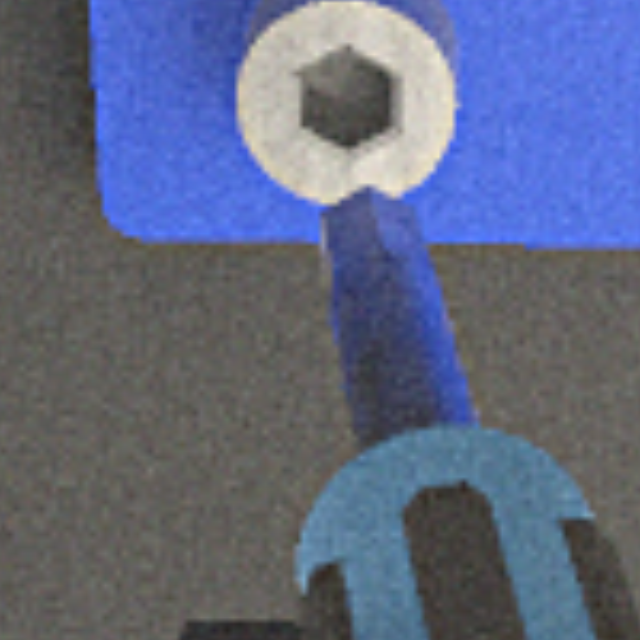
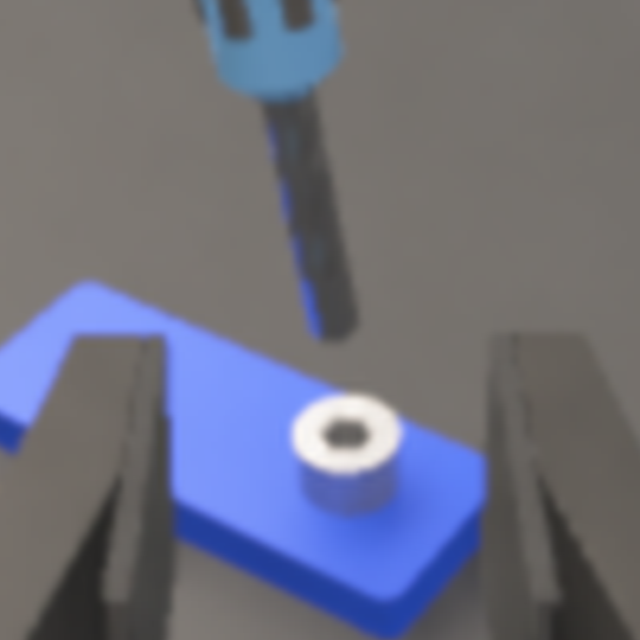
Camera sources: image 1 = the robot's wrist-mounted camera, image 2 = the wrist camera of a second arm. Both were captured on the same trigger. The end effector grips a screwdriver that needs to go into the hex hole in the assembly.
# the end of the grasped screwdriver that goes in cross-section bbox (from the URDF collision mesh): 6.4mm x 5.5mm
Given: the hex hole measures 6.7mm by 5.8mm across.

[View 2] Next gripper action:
Swing the screwdriver's rear end 6.9° right and 3.9° toward the camera, pivoting on its tip. Move the screwdriver 0.6 mm right and 2.4 mm toward the camera. Then guide it straight in.
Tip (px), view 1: (368, 232)
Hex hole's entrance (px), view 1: (346, 105)
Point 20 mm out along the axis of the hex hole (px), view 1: (330, 239)
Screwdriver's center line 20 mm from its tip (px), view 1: (404, 383)
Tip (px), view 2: (336, 330)
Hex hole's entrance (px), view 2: (346, 432)
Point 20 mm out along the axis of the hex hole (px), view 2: (340, 316)
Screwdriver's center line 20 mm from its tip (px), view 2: (308, 199)
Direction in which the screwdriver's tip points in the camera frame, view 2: [0.17, 0.77, 0.62]
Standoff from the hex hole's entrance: 15.6 mm
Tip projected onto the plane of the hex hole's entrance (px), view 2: (341, 420)
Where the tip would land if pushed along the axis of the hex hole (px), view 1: (378, 128)
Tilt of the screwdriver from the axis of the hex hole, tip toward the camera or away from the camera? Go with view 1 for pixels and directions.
Away
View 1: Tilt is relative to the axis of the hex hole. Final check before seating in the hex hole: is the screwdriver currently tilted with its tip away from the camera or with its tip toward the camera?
It is tilted with its tip 1.9° away from the camera.
